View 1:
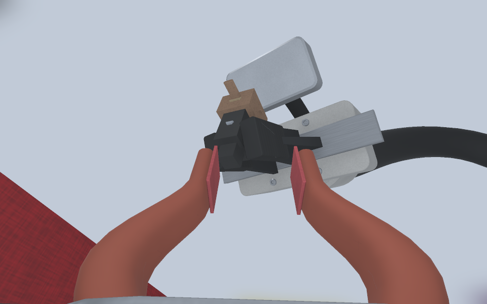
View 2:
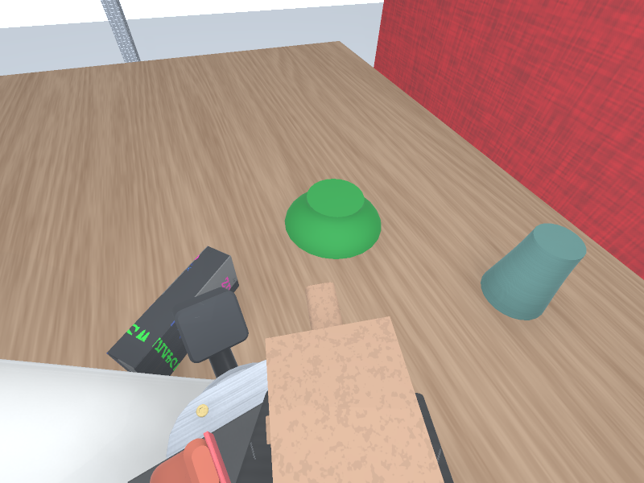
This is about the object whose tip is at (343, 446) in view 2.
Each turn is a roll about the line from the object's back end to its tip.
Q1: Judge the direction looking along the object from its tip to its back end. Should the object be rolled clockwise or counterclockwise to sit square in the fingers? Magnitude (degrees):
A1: Counterclockwise, 12°
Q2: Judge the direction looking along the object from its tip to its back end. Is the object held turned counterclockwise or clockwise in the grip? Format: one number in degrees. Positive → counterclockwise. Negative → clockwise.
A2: -12
